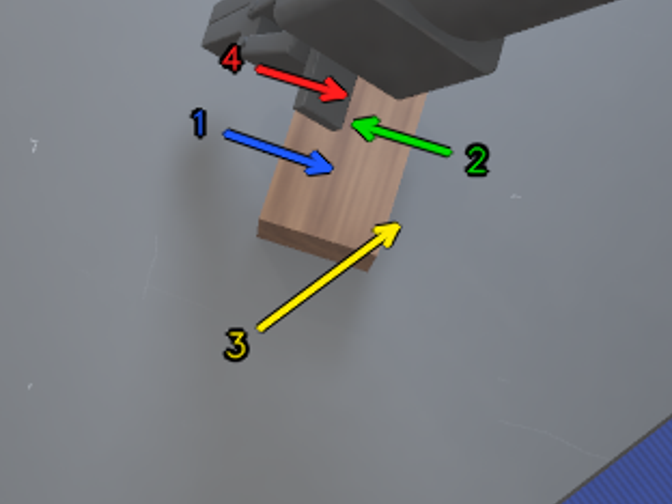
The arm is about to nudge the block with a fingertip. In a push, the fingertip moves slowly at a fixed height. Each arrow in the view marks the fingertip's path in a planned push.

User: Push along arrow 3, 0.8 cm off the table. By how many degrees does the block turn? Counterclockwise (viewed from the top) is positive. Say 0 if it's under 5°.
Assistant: 34
